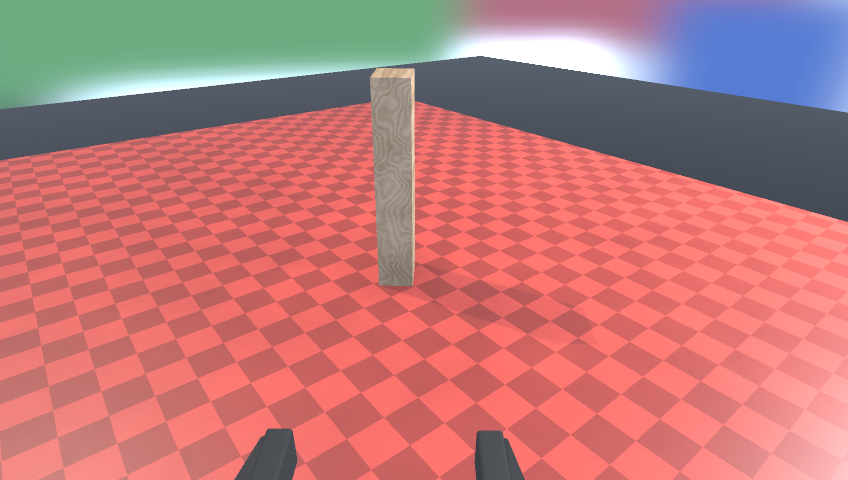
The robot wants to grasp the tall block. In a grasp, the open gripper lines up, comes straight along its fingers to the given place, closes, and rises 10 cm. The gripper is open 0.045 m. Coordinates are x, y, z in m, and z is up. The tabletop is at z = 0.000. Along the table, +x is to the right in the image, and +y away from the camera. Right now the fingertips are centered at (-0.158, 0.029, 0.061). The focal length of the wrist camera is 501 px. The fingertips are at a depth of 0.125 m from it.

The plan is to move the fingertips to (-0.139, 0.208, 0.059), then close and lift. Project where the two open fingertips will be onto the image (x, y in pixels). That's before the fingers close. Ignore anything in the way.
(400, 187) and (479, 188)

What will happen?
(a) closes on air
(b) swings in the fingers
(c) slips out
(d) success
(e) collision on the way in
e

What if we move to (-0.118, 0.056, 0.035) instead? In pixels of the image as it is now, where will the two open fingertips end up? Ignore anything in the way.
(446, 430) and (586, 431)

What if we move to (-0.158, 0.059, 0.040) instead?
(324, 413) and (463, 414)
